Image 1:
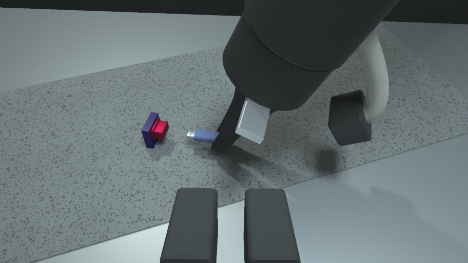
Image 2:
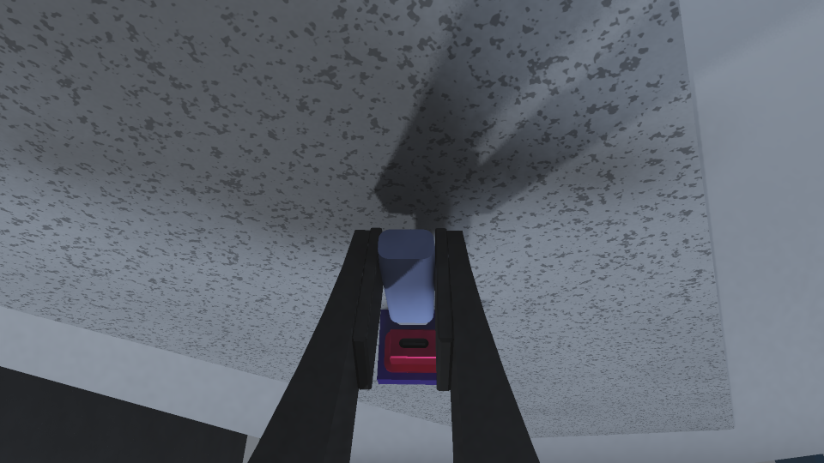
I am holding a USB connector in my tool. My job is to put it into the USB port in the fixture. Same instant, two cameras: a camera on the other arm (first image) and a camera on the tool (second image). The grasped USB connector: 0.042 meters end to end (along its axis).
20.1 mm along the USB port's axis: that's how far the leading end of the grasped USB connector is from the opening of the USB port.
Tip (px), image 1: [187, 133]
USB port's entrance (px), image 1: [165, 130]
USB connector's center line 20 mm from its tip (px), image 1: [210, 136]
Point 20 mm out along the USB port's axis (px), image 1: [187, 133]
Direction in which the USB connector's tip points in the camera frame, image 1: [-0.98, -0.14, 0.16]
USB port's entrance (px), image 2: [413, 343]
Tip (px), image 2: [412, 320]
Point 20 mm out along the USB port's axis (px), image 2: [412, 320]
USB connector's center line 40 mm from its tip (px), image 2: [406, 247]
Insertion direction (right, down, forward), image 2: [0.02, 0.50, 0.87]
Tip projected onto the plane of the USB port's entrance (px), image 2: [413, 343]
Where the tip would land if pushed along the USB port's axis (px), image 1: [165, 130]
